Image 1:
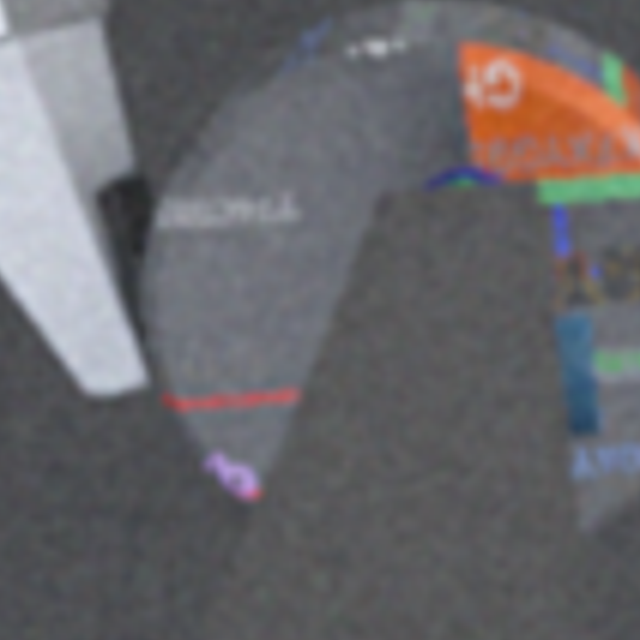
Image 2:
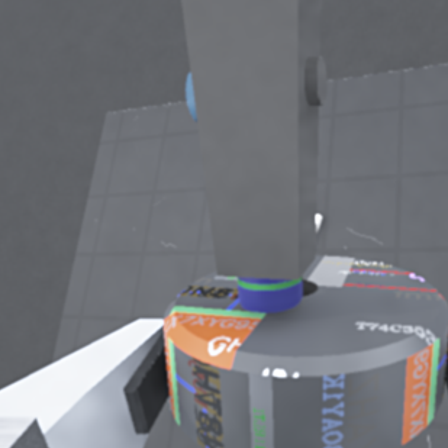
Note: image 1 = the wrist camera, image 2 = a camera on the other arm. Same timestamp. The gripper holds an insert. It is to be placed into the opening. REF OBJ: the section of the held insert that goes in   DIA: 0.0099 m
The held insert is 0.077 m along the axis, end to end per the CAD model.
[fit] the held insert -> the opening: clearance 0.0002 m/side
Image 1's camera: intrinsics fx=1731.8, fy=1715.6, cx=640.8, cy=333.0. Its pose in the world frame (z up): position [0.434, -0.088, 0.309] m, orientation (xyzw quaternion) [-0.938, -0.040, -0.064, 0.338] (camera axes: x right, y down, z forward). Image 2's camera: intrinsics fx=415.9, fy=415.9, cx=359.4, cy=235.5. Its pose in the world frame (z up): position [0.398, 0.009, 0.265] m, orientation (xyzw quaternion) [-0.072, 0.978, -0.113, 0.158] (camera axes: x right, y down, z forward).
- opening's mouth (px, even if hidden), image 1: (488, 339)
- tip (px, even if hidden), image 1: (469, 223)
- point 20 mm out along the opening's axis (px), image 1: (476, 448)
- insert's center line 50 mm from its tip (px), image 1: (439, 535)
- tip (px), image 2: (271, 300)
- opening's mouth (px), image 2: (291, 287)
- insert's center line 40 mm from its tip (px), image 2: (258, 29)
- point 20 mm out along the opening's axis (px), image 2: (289, 181)
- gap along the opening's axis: 2.1 mm
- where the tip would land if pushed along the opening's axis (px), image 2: (271, 312)
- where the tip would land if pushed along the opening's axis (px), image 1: (471, 214)
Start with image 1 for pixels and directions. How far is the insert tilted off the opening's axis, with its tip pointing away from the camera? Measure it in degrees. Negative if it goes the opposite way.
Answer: 0
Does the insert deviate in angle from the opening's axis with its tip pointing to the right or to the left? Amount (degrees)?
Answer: left, 1°
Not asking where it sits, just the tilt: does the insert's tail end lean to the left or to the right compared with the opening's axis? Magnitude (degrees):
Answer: right, 1°
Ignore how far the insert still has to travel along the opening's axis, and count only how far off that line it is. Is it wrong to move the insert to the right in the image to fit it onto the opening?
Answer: No
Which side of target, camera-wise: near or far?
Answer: Near.
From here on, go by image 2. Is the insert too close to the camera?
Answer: Yes.
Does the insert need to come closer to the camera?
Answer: No.
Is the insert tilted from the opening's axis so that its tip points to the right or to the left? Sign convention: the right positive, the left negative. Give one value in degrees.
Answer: 1
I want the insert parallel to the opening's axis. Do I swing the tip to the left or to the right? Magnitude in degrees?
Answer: left, 1°
